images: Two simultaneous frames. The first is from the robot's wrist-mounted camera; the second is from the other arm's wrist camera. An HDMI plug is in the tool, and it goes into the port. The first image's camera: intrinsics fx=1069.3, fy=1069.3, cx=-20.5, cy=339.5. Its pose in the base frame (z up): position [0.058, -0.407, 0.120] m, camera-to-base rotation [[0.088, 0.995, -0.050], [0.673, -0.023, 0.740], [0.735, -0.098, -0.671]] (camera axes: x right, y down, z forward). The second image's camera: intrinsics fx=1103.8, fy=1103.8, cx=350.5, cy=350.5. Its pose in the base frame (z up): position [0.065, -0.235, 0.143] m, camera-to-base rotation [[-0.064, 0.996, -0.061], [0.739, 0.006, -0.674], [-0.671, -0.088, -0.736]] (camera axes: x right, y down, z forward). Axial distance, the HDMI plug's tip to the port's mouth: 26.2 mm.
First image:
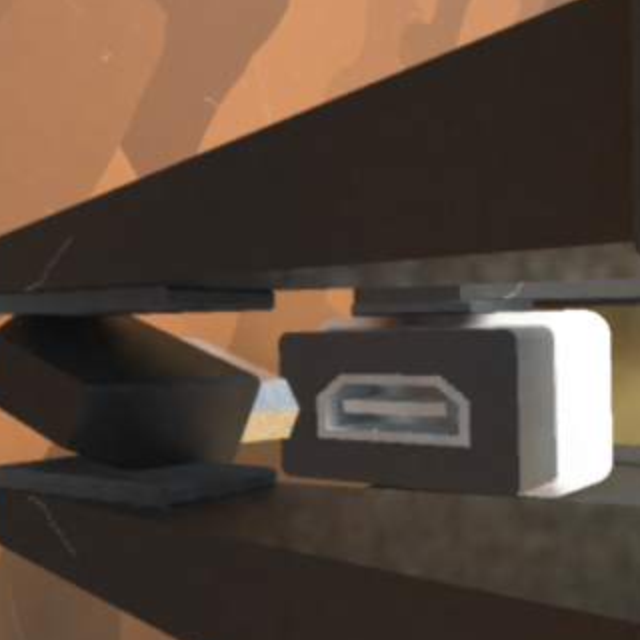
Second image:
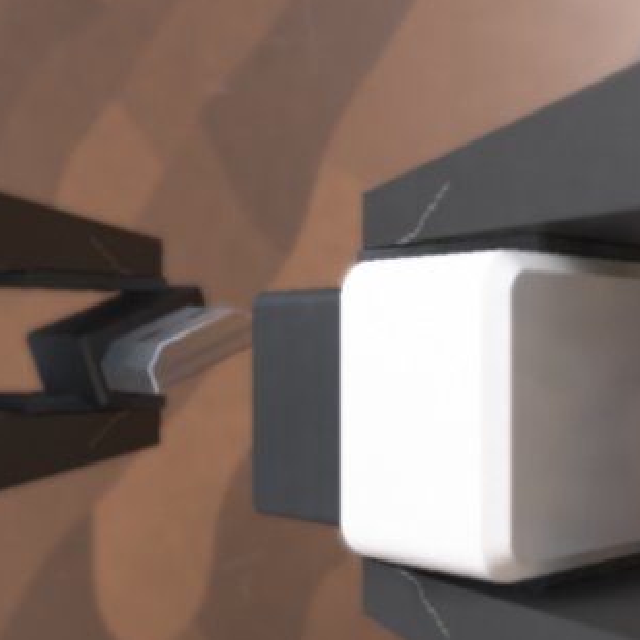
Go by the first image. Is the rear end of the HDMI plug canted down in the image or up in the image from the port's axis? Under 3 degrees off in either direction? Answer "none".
none

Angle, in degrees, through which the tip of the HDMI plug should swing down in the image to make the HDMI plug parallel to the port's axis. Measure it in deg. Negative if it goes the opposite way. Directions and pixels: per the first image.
-2

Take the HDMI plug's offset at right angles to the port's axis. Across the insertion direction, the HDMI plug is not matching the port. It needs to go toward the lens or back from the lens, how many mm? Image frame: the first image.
Toward the lens, 1.3 mm.

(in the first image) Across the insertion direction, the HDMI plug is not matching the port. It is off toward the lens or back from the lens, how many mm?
Back from the lens, 1.3 mm.

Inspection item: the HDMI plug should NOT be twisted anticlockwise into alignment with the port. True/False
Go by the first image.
False

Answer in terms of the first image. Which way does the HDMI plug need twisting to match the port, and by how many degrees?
Counterclockwise, 22°
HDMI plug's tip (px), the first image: (233, 381)
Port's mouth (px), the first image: (389, 408)
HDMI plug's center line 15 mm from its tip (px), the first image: (129, 384)
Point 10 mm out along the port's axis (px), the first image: (343, 415)
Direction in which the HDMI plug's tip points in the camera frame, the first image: [0.72, 0.01, 0.69]
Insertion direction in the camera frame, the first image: [0.72, -0.03, 0.69]
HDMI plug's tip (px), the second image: (206, 346)
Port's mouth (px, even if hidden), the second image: (377, 398)
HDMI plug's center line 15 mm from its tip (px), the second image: (125, 341)
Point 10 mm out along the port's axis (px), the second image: (297, 394)
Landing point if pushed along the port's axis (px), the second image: (395, 345)
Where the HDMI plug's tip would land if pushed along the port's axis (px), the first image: (370, 367)

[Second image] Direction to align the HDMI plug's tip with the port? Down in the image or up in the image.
Down

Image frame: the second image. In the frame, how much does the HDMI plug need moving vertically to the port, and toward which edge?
4.4 mm, toward the bottom edge

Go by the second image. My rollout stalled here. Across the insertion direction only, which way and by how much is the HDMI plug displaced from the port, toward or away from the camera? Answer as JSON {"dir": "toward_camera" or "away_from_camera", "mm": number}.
{"dir": "away_from_camera", "mm": 1.9}

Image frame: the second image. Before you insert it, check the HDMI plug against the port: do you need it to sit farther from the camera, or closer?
Closer
